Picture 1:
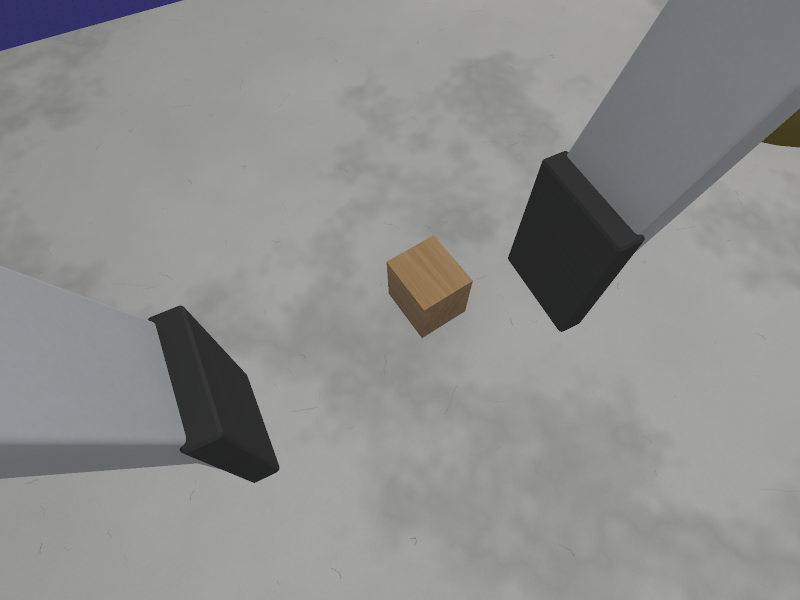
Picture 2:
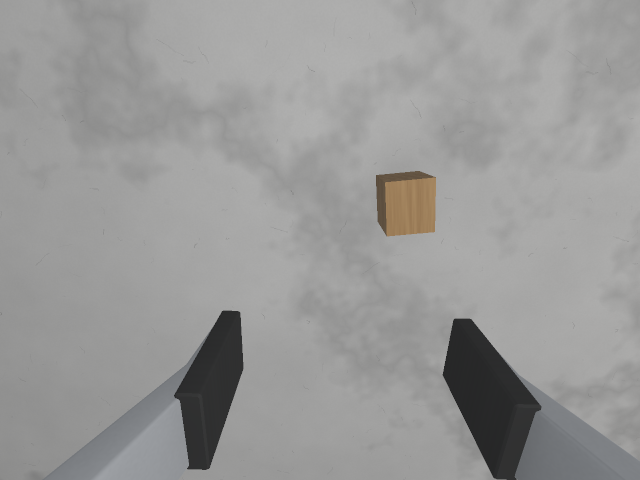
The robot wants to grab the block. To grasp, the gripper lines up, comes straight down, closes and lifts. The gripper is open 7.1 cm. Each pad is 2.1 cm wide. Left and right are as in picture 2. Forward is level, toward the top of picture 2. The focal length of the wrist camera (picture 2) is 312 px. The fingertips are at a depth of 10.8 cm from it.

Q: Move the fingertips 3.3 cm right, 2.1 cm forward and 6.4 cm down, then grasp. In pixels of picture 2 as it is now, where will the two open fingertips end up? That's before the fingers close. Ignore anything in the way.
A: [332, 230] and [469, 234]

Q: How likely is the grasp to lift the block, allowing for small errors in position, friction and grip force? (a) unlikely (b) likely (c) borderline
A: b
